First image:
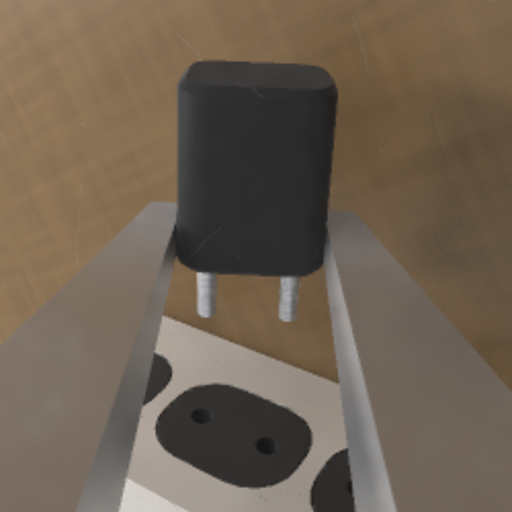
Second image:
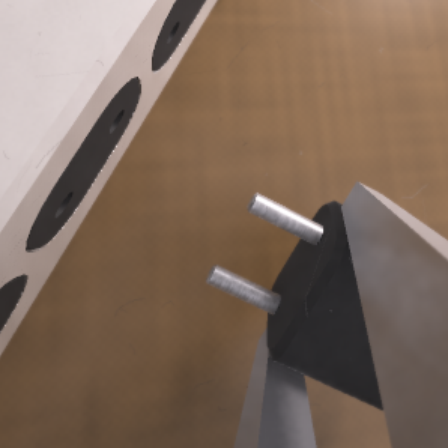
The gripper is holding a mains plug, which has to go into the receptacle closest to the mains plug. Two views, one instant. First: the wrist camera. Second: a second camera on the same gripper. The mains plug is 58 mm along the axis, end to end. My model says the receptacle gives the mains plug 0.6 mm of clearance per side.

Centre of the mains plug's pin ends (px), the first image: (247, 315)
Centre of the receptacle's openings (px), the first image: (233, 430)
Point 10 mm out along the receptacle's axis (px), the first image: (234, 397)
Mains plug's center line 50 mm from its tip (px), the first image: (256, 110)
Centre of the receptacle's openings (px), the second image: (91, 161)
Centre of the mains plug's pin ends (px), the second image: (229, 237)
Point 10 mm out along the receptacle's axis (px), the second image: (136, 184)
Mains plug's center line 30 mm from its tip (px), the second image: (349, 296)
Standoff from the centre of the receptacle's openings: 32.6 mm
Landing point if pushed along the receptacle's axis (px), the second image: (89, 168)
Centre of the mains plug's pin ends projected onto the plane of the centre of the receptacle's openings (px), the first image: (241, 428)
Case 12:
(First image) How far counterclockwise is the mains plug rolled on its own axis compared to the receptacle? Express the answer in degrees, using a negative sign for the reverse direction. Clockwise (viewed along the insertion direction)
+29
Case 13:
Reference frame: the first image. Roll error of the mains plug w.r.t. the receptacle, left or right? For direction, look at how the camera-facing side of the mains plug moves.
Right
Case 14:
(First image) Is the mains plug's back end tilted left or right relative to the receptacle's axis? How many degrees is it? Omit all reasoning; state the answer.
0 degrees
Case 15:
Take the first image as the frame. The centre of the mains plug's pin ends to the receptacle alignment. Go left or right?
Left
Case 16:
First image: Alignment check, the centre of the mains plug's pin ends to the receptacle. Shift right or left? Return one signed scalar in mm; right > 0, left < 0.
-2.1
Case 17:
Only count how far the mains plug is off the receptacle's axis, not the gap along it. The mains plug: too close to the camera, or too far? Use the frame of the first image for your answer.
Too far
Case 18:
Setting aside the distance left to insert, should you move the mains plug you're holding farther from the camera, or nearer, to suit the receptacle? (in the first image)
Nearer
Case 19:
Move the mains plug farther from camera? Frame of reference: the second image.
No
